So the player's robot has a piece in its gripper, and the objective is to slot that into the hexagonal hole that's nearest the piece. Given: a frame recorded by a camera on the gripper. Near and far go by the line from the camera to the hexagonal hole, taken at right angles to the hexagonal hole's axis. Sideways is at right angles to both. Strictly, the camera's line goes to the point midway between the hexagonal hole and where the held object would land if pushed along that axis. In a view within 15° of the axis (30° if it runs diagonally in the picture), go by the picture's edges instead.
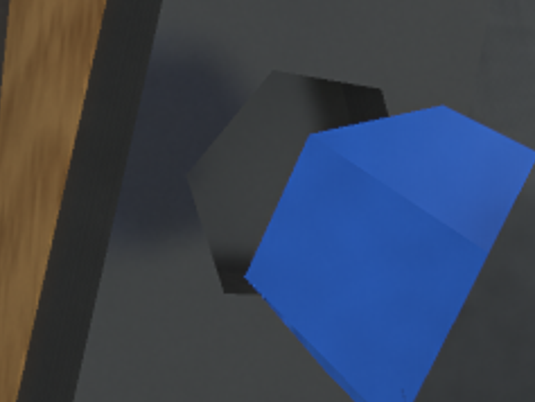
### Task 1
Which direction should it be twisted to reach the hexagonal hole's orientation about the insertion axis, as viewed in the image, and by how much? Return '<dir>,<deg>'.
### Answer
clockwise,20
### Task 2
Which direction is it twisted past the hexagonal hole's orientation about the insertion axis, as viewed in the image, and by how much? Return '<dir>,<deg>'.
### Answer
counterclockwise,20
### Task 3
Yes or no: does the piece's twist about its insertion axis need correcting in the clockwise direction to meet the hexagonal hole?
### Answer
Yes
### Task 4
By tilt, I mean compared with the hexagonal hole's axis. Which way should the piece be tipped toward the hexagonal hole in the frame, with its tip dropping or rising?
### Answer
dropping
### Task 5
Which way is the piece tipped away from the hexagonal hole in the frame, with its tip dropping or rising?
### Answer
rising
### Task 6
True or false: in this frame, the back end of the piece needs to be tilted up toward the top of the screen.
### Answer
True
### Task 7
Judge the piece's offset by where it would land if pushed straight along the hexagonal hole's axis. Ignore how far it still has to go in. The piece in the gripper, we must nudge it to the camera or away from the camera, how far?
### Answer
Away from the camera, 6.2 mm.
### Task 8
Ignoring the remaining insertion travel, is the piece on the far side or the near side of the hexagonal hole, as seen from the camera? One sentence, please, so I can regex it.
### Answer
It is on the near side.
